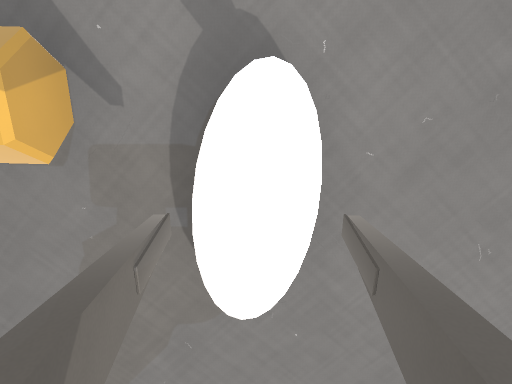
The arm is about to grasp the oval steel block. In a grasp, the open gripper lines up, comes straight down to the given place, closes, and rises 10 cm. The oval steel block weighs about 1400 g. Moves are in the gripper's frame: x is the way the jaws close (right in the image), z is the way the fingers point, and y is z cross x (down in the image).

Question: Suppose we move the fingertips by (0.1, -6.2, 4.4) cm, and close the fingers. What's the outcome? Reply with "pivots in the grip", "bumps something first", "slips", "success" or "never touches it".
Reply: slips

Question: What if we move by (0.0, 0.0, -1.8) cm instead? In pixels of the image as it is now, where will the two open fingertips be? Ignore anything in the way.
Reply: (158, 246) and (354, 247)

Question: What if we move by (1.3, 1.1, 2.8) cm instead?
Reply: (213, 220) and (353, 220)

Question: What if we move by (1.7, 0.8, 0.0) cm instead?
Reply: (212, 242) and (381, 243)

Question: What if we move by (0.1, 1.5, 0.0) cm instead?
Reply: (177, 255) and (342, 256)

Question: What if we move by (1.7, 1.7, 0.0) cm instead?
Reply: (213, 261) and (378, 262)

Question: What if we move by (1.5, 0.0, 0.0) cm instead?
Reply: (208, 224) and (380, 225)
